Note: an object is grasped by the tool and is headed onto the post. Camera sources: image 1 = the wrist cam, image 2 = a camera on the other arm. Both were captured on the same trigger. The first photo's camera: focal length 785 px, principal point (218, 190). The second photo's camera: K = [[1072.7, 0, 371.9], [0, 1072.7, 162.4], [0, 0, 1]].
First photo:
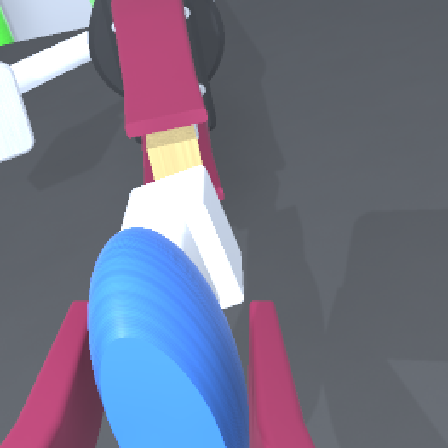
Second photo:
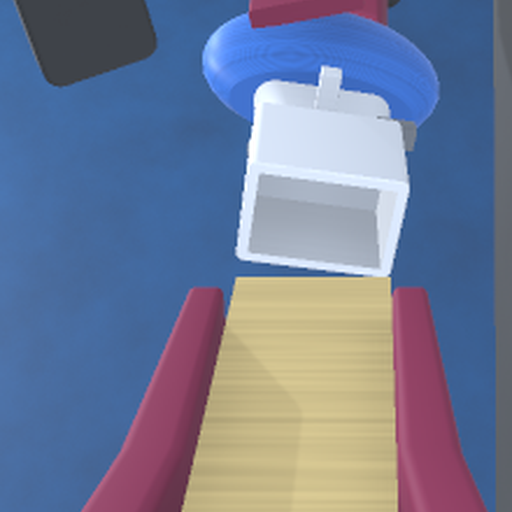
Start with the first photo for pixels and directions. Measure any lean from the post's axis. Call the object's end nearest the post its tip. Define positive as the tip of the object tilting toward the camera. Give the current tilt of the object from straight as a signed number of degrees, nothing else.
-1.9

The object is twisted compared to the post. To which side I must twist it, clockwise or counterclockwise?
Clockwise

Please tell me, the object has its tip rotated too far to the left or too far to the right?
Too far to the right.

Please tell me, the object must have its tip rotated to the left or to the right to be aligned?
To the left.

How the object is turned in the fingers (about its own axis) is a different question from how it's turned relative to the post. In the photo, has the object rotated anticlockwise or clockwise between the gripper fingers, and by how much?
It has rotated 20.9° anticlockwise between the fingers.

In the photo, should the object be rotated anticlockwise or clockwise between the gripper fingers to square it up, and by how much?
It should be rotated 20.9° clockwise between the fingers.

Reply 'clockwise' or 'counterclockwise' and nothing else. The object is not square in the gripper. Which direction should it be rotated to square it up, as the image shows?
clockwise
